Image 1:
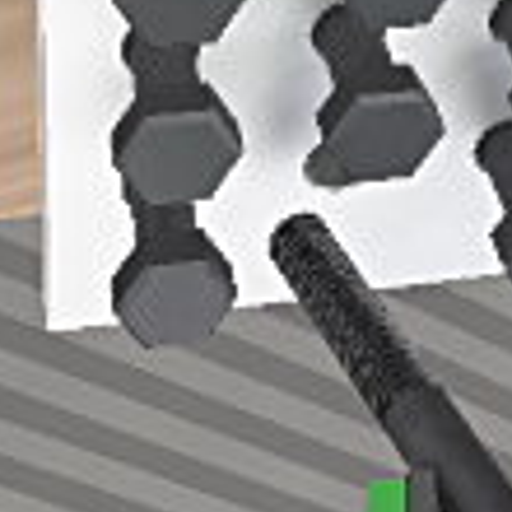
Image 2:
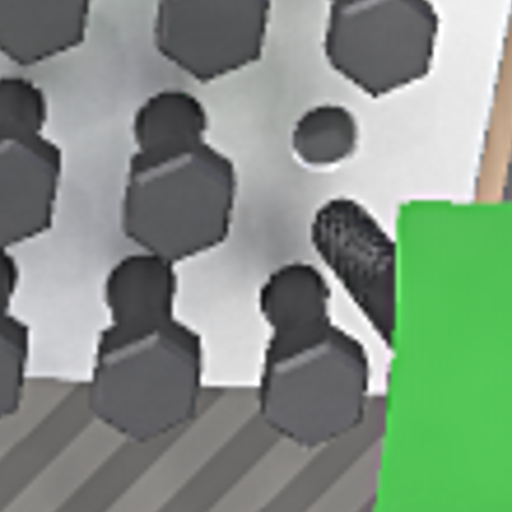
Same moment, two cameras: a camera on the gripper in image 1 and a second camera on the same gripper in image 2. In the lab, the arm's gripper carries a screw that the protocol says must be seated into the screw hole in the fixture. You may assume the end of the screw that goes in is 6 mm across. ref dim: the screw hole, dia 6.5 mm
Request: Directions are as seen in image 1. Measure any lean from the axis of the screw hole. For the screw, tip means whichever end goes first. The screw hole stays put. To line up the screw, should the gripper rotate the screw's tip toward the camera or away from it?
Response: Rotate the tip 5° away from the camera.
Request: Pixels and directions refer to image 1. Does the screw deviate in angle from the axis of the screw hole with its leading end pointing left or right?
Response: left
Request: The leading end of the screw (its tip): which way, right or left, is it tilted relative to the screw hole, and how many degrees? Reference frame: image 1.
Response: Left, 16°
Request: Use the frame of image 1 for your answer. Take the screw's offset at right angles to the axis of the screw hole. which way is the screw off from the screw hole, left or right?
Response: left
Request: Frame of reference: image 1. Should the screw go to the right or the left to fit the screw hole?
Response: It should go to the right.
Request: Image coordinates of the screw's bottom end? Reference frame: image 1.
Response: [294, 234]
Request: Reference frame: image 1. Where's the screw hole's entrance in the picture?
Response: [338, 165]
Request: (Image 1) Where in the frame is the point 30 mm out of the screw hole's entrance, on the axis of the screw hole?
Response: [412, 414]
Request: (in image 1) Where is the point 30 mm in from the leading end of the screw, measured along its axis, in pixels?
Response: [464, 484]
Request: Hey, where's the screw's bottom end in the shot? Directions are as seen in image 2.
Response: [340, 229]
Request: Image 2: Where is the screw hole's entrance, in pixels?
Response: [324, 137]
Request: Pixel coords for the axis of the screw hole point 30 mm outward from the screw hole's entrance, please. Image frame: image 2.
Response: [381, 319]
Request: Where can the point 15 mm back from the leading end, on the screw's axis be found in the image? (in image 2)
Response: [377, 274]
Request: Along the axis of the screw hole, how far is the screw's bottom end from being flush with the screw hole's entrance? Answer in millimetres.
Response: 7 mm
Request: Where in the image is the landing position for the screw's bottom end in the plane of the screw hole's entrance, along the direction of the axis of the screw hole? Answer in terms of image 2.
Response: [328, 190]
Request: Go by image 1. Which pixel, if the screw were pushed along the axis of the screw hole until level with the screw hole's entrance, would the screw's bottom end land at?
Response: [281, 183]
